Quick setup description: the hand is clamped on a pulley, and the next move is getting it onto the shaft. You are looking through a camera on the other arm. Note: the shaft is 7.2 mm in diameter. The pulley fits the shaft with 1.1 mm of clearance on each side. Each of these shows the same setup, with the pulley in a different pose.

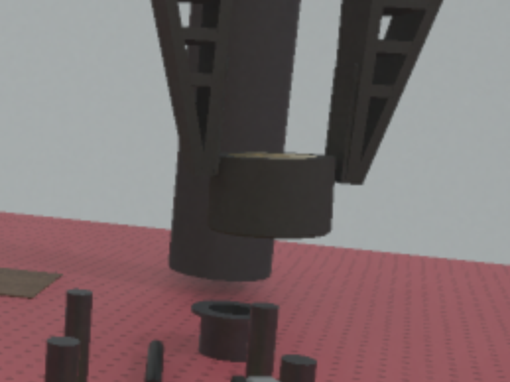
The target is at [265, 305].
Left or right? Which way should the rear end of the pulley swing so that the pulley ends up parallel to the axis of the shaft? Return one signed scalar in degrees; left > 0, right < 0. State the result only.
-2

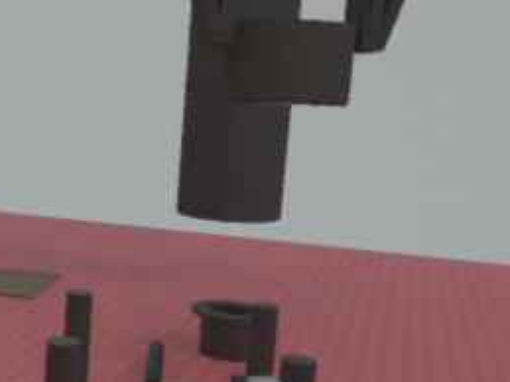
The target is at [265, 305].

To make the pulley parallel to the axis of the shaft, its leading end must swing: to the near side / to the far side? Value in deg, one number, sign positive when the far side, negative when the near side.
0

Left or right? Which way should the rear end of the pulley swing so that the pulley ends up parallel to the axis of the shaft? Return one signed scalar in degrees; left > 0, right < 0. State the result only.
0

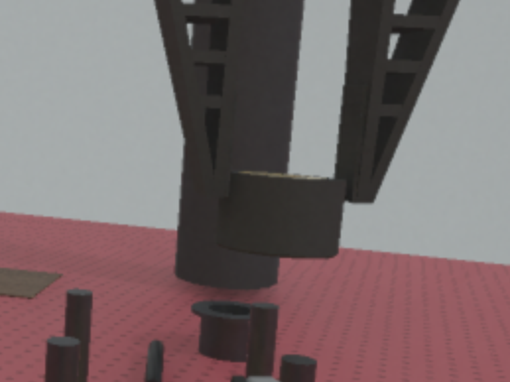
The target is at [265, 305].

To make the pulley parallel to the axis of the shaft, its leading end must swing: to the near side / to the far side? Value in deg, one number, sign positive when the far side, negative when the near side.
2

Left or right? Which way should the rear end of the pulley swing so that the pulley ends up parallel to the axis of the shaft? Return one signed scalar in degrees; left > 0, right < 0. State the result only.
1

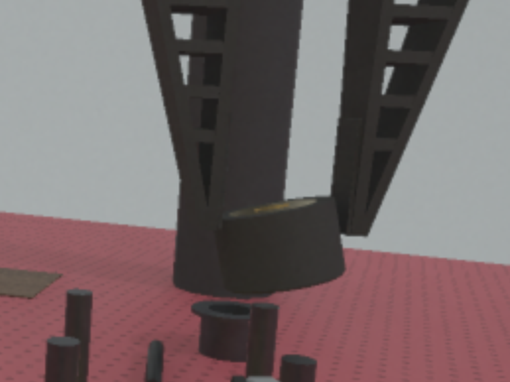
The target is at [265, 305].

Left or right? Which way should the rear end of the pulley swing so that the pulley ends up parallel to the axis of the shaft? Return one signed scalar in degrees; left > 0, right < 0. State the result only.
-14

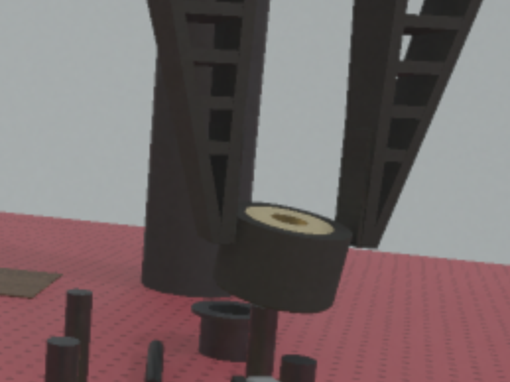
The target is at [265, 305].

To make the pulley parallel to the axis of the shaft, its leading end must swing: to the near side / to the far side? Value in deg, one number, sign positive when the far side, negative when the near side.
-6

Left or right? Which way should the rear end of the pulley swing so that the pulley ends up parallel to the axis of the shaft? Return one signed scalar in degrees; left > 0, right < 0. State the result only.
8

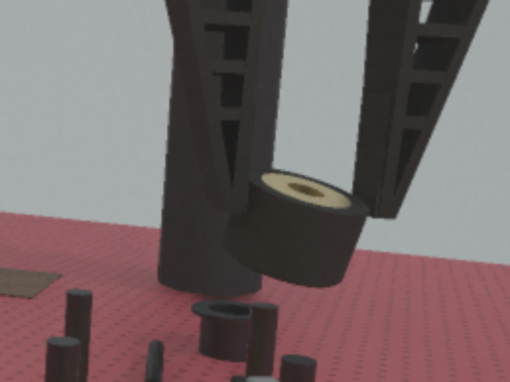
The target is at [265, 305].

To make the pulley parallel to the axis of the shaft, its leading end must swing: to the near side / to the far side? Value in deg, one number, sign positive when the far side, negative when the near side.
-9

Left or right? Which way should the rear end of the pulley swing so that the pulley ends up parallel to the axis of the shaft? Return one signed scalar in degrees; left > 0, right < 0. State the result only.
13

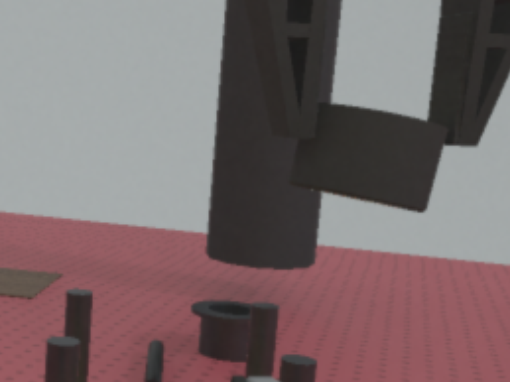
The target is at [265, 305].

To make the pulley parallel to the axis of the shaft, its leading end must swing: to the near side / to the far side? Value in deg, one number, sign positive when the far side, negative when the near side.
5

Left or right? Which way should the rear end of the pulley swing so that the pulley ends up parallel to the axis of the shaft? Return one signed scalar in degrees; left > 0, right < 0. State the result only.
8

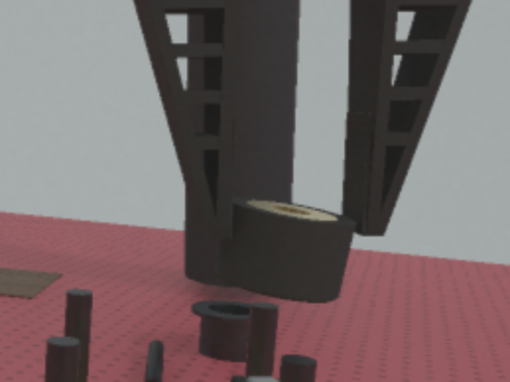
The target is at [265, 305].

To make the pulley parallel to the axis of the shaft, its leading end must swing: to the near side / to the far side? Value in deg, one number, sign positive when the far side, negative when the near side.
-1

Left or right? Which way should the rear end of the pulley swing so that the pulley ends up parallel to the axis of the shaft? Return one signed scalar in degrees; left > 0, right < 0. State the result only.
7
